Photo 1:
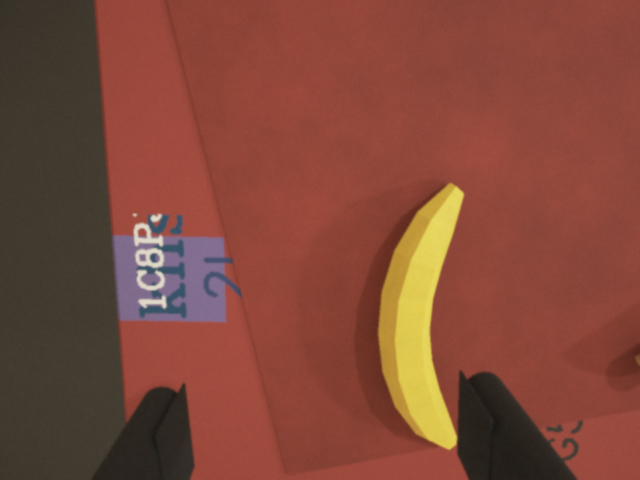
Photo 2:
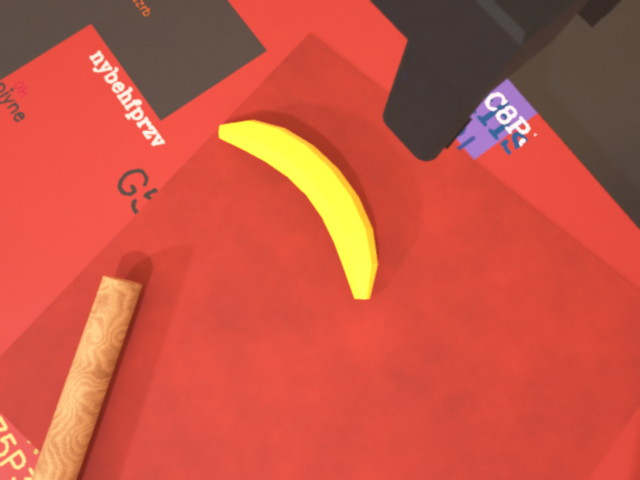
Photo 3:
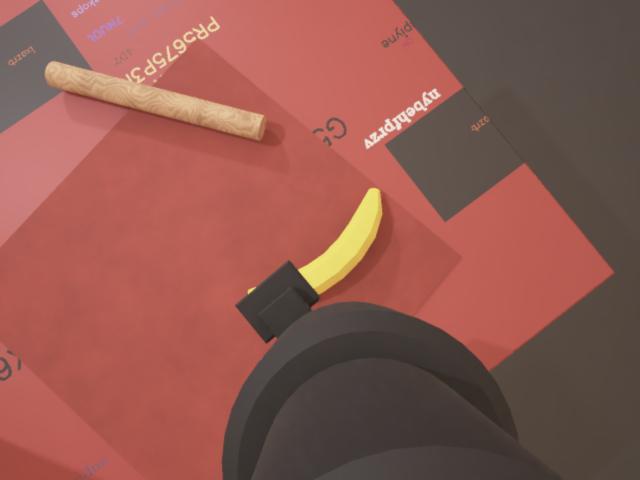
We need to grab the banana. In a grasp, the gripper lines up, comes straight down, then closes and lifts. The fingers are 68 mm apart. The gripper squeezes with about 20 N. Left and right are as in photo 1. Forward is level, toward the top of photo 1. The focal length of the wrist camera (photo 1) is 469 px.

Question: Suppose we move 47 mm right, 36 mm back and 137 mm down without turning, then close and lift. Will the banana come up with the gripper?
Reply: Yes.

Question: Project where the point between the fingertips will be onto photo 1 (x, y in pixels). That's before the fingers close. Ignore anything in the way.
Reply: [401, 329]

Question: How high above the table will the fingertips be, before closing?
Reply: 8 mm
